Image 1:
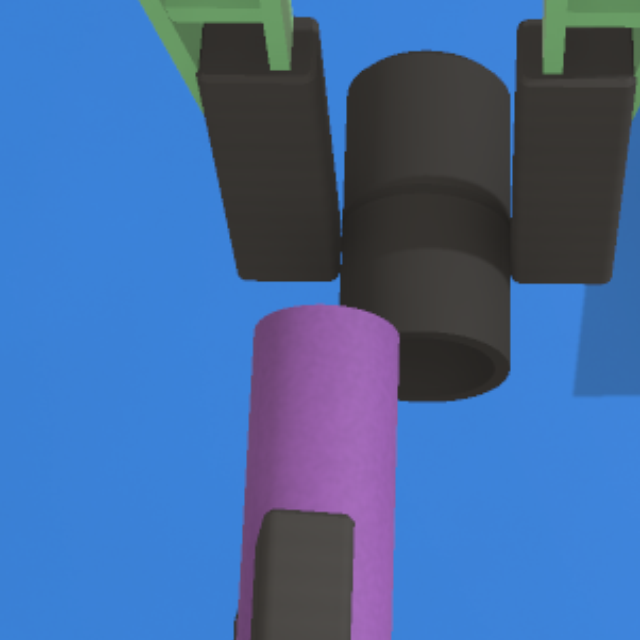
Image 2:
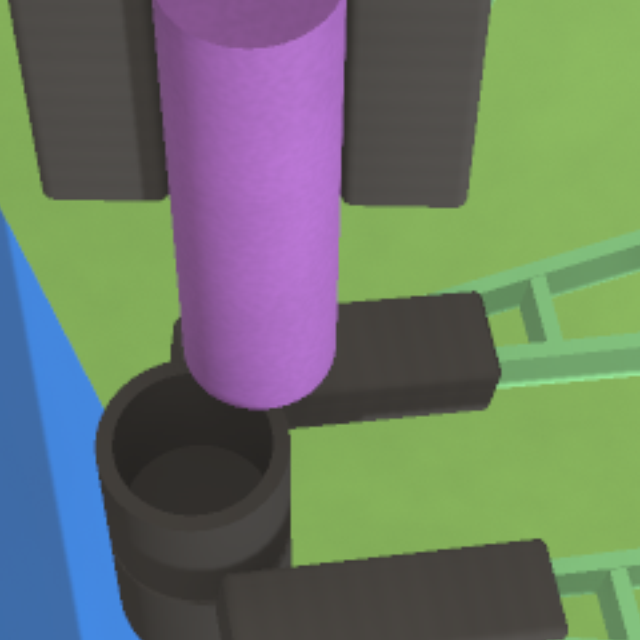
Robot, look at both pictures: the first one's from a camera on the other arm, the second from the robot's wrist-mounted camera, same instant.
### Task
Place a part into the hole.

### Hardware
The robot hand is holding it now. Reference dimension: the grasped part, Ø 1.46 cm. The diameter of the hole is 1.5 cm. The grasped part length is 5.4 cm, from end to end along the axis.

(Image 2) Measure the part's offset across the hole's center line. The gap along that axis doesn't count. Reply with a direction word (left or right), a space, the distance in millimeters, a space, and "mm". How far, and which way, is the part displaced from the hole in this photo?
right 6.8 mm
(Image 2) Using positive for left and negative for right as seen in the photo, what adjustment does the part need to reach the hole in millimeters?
+6.8 mm
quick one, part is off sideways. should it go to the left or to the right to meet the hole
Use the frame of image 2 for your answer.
to the left
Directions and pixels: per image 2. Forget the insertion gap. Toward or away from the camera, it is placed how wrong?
Too far away from the camera
